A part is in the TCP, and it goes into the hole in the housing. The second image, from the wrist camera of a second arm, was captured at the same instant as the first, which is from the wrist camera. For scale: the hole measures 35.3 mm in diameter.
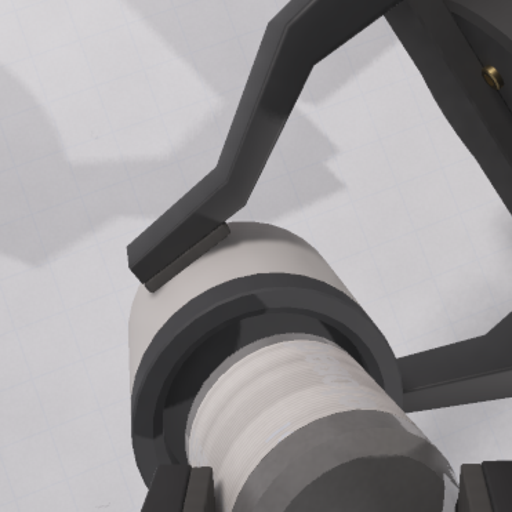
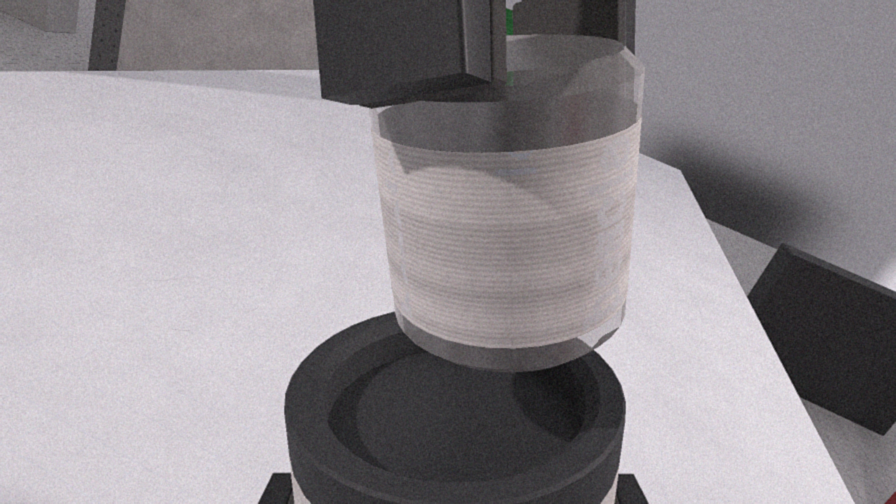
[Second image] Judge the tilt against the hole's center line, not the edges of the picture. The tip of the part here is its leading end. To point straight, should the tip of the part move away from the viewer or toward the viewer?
toward

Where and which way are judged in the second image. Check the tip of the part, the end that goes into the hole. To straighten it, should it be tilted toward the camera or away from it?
Toward the camera

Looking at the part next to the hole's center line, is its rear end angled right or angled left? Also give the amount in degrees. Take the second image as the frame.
3.8 degrees left

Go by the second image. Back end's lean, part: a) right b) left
b

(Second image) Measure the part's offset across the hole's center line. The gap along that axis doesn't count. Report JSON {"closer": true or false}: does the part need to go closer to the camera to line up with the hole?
{"closer": false}

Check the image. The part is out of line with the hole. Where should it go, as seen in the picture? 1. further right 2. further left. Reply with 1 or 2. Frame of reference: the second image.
2

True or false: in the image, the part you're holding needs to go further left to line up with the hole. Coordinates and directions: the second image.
True

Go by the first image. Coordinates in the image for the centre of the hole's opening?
(273, 419)

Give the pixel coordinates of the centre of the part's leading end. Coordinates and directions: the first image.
(276, 417)

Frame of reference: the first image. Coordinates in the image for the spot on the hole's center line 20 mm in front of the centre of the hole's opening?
(300, 491)

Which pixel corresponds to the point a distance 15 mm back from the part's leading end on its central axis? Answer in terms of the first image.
(312, 473)

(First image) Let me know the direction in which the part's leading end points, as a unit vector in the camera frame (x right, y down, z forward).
[-0.37, -0.19, 0.91]

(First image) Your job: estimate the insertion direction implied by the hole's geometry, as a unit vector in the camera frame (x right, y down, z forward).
[-0.25, -0.19, 0.95]

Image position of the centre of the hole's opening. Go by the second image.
(455, 378)

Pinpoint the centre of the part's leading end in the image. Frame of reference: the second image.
(508, 311)

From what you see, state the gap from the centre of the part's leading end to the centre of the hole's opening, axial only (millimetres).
11.6

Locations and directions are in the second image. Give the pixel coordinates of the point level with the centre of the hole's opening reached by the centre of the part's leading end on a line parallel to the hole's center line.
(504, 389)

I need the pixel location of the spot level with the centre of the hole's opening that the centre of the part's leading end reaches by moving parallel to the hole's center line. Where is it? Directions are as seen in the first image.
(263, 381)
